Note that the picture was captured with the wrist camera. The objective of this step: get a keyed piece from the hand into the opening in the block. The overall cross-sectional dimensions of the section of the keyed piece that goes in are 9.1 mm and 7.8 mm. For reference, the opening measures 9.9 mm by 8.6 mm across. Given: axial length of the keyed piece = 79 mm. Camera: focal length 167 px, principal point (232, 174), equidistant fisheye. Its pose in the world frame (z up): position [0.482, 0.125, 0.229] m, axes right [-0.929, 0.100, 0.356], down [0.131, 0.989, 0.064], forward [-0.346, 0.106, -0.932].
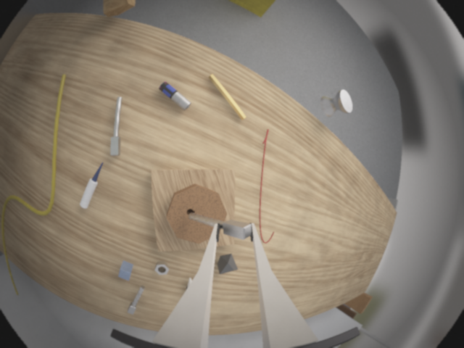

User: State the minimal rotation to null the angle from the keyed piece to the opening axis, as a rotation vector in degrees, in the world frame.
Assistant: [0, 29, 0]
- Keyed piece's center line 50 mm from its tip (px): (222, 225)
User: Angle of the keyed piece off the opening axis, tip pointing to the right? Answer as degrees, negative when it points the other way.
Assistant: -27.8
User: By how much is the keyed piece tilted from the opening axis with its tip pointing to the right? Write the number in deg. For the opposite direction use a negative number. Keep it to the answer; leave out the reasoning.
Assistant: -27.8
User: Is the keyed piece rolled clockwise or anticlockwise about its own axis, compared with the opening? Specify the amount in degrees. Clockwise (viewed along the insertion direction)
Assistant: Unclear from this view: probably between 6.0° clockwise and 27.0° anticlockwise. A closer look or another angle would help.
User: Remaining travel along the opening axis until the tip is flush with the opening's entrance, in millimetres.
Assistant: Unclear at this size: about 1 to 23 mm. A closer look would settle it.
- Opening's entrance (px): (190, 212)
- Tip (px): (191, 216)
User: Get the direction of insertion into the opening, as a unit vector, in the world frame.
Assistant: [0.00, 0.00, -1.00]
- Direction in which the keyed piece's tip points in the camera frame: [-0.76, 0.00, 0.65]
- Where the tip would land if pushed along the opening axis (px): (190, 213)
